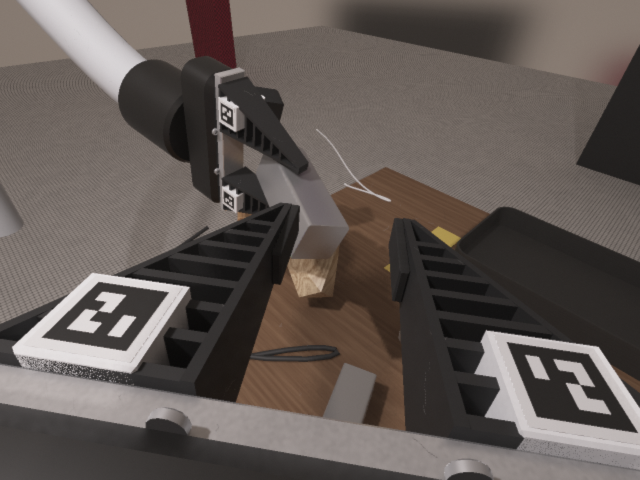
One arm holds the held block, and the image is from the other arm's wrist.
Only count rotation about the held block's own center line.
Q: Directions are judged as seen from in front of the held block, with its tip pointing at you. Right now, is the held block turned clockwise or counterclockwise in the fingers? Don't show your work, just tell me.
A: Clockwise
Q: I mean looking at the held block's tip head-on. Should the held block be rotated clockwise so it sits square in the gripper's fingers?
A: No
